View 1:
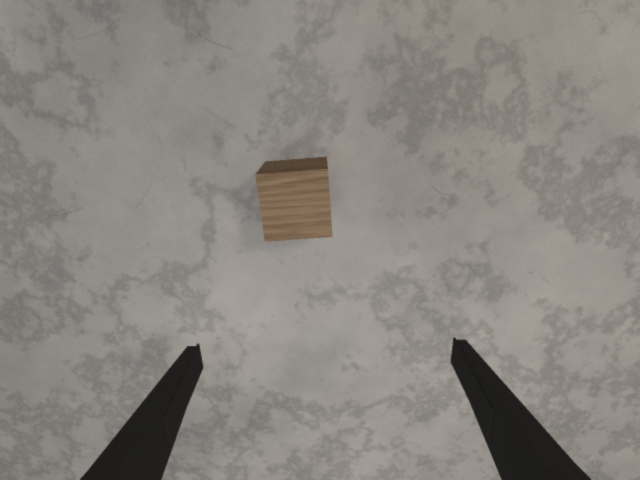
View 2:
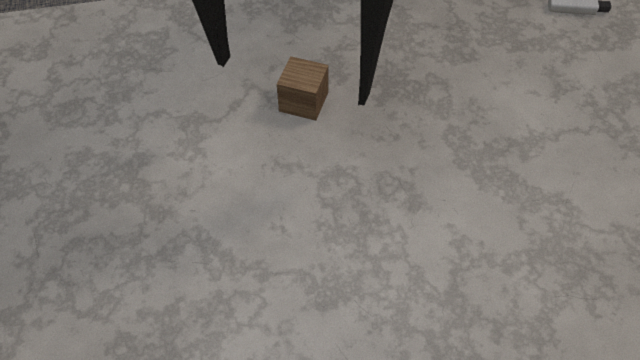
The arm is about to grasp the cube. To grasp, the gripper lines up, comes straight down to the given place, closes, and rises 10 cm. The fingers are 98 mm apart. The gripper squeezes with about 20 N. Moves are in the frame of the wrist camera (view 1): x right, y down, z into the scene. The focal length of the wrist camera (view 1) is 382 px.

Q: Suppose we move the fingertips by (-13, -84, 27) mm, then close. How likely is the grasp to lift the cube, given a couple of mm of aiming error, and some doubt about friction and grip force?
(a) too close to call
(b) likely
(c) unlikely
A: a

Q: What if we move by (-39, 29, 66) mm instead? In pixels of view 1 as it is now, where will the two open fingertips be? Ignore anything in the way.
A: (168, 371) and (341, 367)

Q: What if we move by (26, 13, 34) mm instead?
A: (276, 360) and (480, 355)

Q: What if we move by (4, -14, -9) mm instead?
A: (204, 326) and (471, 320)

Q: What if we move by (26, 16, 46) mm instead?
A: (280, 358) and (471, 354)
